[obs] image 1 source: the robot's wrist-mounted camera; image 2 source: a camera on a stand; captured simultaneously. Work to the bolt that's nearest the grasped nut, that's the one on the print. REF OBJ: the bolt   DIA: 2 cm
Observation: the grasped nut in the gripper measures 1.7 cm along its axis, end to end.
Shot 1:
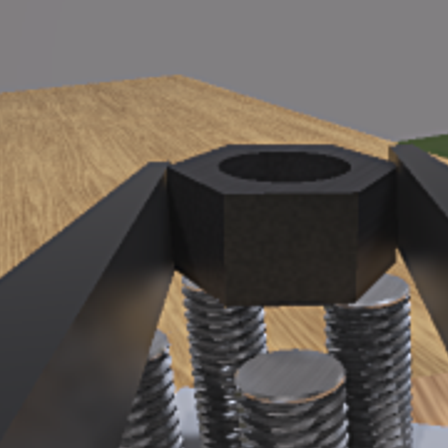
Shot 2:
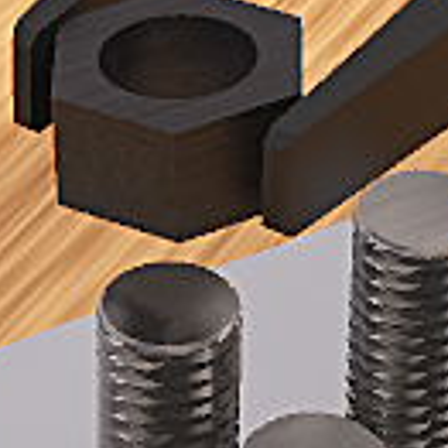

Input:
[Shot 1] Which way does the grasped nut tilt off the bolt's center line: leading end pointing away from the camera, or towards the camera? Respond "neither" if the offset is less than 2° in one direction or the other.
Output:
neither

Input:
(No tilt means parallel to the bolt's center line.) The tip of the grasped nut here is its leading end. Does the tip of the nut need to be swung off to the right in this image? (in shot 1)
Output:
Yes.

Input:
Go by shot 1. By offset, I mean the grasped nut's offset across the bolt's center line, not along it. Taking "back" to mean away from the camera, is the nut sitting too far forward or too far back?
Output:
too far forward

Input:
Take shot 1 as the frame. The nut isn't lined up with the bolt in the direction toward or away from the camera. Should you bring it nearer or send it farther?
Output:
Farther
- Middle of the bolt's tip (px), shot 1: (289, 371)
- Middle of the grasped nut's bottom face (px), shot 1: (284, 267)
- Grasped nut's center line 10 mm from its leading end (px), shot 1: (284, 208)
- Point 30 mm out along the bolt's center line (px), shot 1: (277, 208)
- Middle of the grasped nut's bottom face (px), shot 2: (183, 165)
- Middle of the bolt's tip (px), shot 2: (169, 302)
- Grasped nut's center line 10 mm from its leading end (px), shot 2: (180, 101)
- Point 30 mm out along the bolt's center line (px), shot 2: (171, 123)
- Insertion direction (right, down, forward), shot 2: [-0.03, 0.81, 0.58]
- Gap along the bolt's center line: 21 mm
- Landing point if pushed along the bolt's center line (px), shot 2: (181, 288)
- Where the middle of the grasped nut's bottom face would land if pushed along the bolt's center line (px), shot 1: (292, 380)

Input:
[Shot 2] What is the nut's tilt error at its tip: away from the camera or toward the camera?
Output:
The tip is off by 3° toward the camera.

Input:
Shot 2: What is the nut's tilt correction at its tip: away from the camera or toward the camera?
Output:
The tip needs 3° away from the camera.
